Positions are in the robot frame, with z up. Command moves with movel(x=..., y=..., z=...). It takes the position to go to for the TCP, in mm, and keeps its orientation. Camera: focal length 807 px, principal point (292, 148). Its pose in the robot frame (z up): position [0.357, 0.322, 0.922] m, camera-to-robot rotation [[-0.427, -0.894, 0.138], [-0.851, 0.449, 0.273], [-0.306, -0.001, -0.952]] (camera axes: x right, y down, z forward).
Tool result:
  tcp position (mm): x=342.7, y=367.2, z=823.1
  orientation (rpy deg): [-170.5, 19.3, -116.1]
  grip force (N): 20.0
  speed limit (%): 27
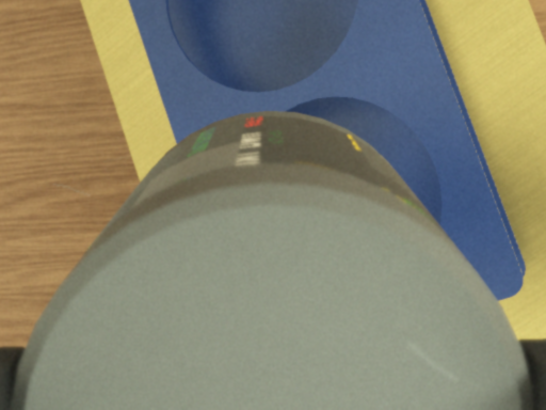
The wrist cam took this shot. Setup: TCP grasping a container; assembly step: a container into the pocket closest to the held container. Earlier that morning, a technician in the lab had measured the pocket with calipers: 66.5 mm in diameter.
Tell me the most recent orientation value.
[-170.5, 19.3, -116.1]
